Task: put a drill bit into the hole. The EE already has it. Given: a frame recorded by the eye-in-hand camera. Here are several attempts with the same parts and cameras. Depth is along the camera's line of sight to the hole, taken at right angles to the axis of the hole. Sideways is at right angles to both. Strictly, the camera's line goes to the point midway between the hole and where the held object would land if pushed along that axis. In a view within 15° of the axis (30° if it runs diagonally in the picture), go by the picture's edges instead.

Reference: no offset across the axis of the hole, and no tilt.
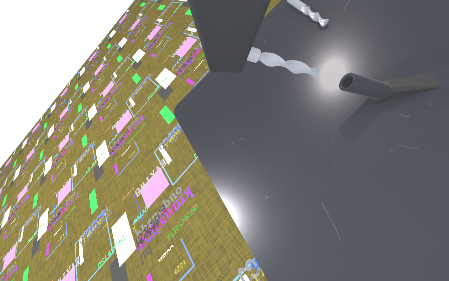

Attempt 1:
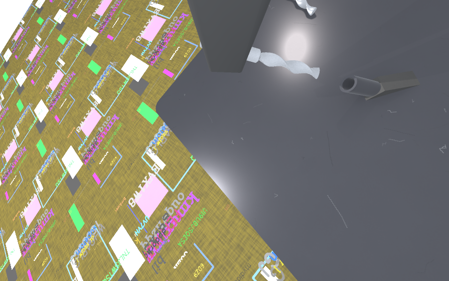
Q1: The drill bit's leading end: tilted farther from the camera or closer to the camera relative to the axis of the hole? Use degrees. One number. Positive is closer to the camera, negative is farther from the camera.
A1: +13

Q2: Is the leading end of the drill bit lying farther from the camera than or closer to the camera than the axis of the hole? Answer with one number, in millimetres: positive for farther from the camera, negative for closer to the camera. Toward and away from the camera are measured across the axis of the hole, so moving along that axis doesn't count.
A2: +2.0
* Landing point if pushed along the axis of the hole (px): [346, 80]

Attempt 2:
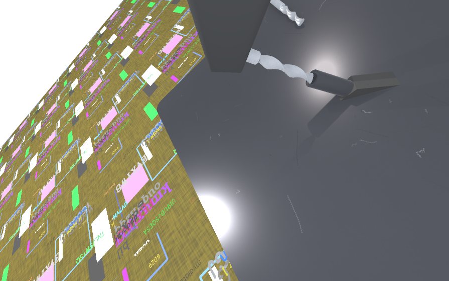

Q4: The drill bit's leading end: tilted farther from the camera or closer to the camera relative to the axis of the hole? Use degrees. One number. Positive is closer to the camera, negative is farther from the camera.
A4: -4

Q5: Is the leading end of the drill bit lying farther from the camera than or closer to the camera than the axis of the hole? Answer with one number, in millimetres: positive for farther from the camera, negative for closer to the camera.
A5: -3.3
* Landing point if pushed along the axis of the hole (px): [315, 79]

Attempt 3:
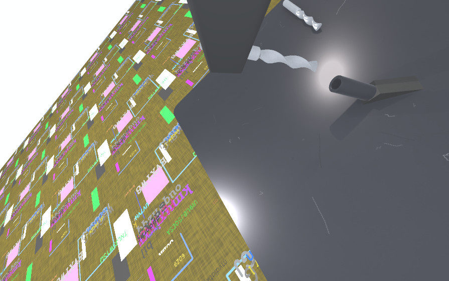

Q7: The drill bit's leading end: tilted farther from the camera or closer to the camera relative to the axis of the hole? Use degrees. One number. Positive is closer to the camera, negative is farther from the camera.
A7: -5

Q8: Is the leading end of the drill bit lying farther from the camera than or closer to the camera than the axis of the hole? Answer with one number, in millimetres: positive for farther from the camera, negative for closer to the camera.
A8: -2.5
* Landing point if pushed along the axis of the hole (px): [343, 75]

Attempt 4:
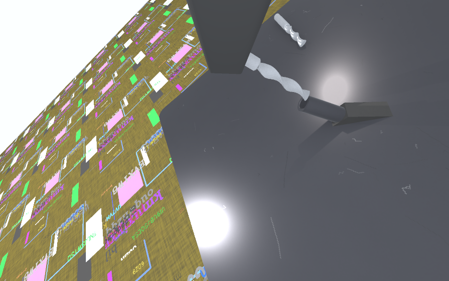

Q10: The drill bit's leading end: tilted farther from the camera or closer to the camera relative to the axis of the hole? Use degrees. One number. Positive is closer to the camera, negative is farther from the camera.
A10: -4

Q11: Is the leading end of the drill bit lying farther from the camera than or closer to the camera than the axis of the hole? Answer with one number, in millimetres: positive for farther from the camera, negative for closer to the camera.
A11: -2.3
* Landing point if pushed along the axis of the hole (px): [308, 96]

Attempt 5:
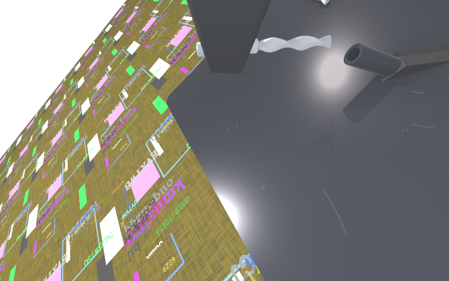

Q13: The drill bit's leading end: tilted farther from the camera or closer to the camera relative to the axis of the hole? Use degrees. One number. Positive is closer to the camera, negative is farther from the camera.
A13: +1
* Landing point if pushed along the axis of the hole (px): [353, 50]

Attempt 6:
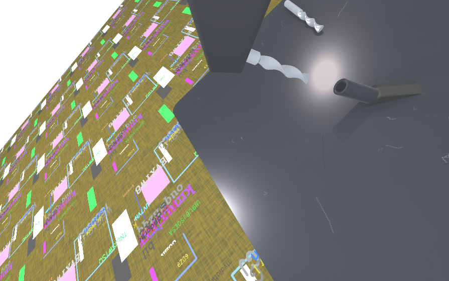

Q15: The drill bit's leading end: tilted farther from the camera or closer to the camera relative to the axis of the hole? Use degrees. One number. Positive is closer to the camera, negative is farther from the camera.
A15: -6

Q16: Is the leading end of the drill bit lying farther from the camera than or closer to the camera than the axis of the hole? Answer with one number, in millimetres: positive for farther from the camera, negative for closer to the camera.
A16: +0.8
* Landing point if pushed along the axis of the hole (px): [338, 88]

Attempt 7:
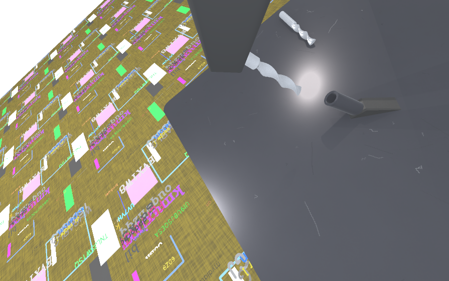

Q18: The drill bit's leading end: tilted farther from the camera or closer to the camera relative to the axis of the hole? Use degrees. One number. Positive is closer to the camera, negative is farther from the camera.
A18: -5
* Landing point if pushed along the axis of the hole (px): [328, 102]
